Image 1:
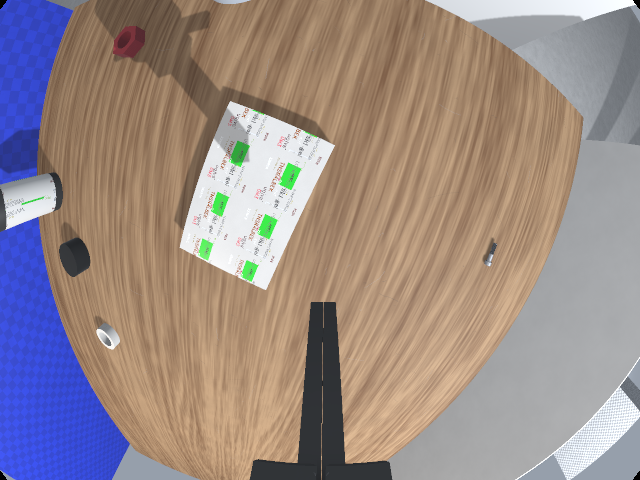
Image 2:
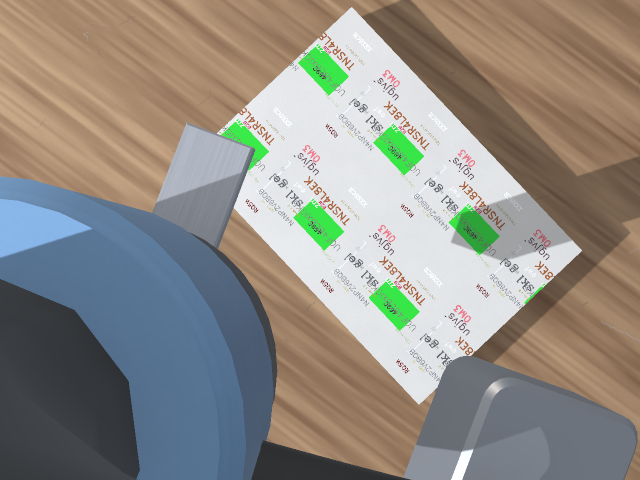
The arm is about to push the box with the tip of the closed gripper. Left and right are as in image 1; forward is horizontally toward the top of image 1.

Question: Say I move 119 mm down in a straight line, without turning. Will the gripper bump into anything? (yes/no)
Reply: no
